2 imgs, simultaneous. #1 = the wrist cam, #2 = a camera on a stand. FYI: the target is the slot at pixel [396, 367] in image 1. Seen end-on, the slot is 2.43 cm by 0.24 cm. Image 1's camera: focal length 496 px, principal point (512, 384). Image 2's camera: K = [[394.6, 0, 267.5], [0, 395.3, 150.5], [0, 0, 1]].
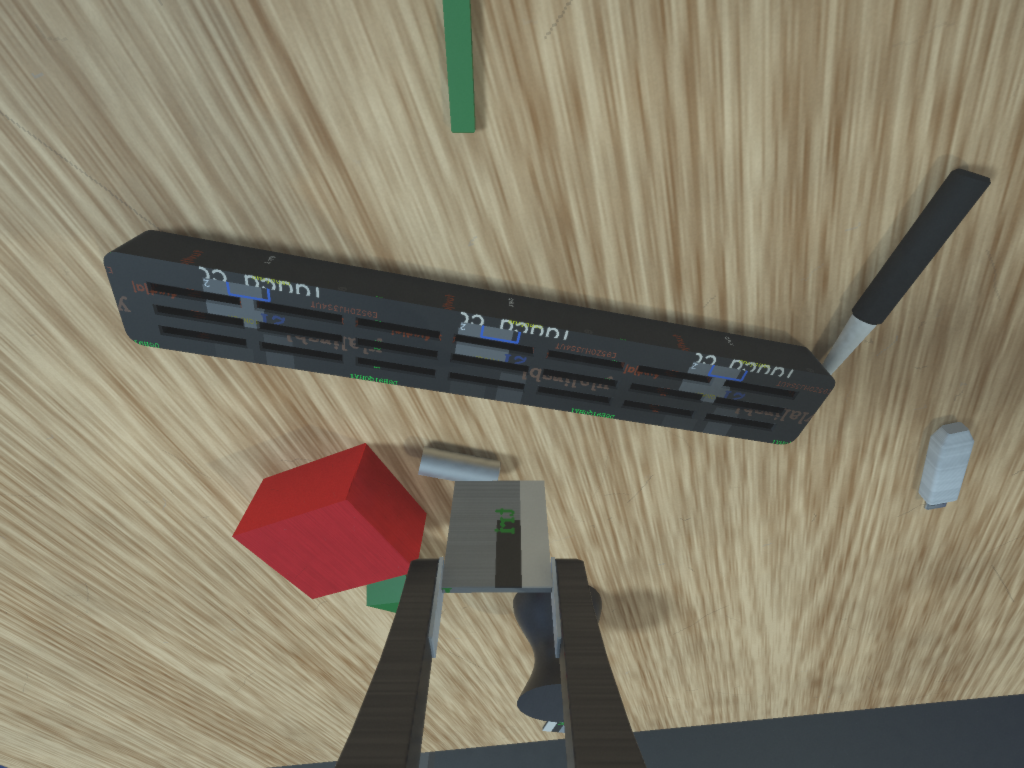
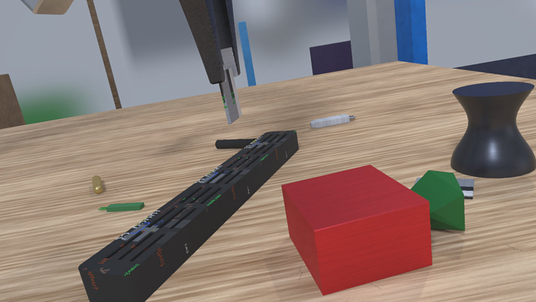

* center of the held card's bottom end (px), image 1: (499, 482)
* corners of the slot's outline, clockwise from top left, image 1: (357, 358), (435, 370), (434, 376), (357, 364)
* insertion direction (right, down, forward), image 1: [0.01, -0.60, 0.80]
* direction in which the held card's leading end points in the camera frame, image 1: [0.00, -0.56, 0.83]
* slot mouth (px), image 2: (211, 194)
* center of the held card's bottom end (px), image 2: (235, 119)
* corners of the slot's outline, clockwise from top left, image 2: (198, 203), (219, 186), (223, 186), (202, 203)
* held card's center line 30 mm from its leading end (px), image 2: (224, 73)
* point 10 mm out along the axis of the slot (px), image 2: (208, 179)
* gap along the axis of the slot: 37 mm
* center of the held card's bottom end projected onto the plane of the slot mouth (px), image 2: (245, 172)
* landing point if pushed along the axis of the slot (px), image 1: (503, 398)
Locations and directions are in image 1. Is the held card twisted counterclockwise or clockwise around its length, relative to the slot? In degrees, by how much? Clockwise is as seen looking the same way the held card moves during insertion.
counterclockwise, 11°
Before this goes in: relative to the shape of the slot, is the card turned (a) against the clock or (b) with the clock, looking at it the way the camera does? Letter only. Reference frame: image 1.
a
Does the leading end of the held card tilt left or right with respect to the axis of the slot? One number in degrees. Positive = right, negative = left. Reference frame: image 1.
0
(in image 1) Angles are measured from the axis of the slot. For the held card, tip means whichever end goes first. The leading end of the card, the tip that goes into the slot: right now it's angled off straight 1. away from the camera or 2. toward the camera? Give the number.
1
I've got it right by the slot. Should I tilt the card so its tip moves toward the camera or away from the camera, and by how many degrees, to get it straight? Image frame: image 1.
Tip toward the camera, 3°
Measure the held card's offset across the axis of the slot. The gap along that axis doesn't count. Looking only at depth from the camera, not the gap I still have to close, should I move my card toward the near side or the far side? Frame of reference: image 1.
Toward the near side.
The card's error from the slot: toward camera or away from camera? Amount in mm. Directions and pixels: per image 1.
Away from camera, 5 mm.
